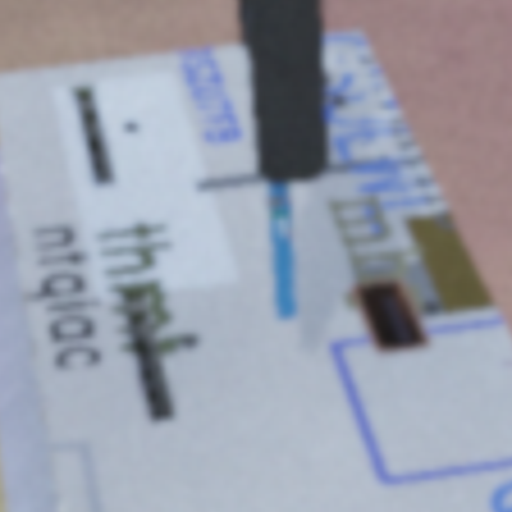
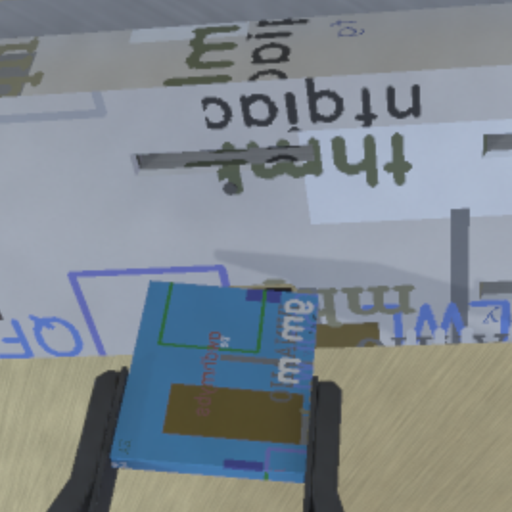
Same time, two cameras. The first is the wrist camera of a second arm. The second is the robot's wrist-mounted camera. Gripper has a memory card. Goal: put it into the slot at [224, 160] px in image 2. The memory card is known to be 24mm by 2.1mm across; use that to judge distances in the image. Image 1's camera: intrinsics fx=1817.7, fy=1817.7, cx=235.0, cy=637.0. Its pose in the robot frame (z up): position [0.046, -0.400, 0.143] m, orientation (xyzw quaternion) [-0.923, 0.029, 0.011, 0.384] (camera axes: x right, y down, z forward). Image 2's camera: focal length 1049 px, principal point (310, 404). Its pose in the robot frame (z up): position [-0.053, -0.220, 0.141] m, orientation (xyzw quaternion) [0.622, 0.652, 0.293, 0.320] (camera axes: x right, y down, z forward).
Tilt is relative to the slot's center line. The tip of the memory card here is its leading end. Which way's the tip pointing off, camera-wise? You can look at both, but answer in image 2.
Away from the camera.
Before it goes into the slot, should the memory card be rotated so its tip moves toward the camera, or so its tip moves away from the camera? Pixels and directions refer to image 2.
It should be rotated so its tip moves toward the camera.
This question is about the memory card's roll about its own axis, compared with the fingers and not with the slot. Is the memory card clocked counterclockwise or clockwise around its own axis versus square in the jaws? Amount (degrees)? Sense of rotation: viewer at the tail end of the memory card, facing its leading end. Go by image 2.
3 degrees clockwise
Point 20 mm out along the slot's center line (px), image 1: (132, 188)
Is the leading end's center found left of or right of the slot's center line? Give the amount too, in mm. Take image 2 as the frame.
4.1 mm right
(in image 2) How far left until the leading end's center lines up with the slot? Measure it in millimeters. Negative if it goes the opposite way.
4.1
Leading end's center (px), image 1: (284, 254)
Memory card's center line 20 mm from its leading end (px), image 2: (218, 397)
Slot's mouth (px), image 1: (147, 349)
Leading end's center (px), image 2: (234, 291)
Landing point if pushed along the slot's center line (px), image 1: (286, 331)
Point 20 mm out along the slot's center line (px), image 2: (207, 261)
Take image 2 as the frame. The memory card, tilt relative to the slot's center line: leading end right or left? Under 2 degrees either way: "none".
none
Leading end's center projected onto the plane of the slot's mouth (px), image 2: (240, 244)
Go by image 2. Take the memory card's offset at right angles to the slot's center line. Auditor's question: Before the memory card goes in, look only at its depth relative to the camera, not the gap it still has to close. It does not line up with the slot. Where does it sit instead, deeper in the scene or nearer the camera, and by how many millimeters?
Deeper in the scene, 14.9 mm
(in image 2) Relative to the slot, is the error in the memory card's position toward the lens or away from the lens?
Away from the lens
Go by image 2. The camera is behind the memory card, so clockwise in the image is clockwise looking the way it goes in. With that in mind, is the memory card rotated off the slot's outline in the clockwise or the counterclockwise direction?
It's rotated off in the clockwise direction.
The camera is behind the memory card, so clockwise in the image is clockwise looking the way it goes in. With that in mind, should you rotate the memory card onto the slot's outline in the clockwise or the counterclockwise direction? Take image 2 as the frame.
Rotate it in the counterclockwise direction.
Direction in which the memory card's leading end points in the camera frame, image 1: [0.08, 0.70, 0.71]
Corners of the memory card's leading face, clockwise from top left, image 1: (272, 194), (291, 193), (297, 319), (276, 320)
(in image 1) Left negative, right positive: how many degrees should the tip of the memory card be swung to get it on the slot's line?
-2°
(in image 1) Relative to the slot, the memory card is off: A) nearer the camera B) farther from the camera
B
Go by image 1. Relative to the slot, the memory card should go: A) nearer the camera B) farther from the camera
A
